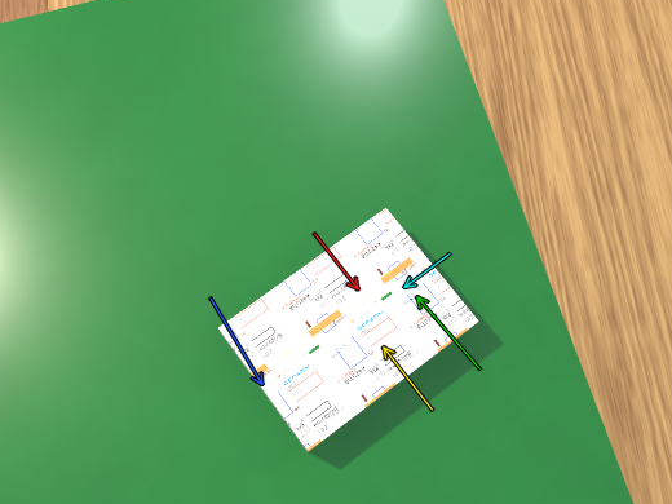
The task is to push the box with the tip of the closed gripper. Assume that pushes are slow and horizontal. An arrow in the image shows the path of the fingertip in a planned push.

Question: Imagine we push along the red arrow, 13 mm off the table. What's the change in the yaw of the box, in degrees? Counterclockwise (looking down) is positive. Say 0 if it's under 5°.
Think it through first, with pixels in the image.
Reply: The push goes from (314, 233) to (357, 289).
In the image, it goes mostly down.
The center of mass is at (347, 328).
The push's line passes right of the center of mass.
Pushing down, right of the center of mass, turns it clockwise.
Answer: -22
